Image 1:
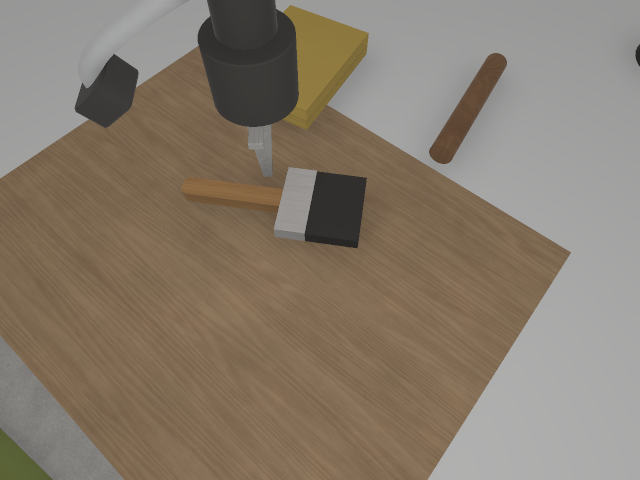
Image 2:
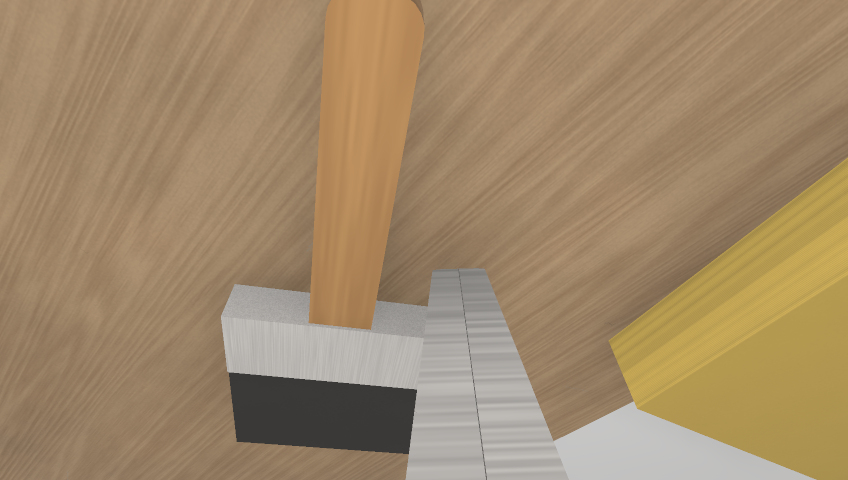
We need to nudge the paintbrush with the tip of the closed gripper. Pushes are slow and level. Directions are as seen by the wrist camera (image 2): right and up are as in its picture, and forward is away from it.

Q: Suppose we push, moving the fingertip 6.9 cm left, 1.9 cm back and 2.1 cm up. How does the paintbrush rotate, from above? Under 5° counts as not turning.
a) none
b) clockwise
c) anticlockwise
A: c
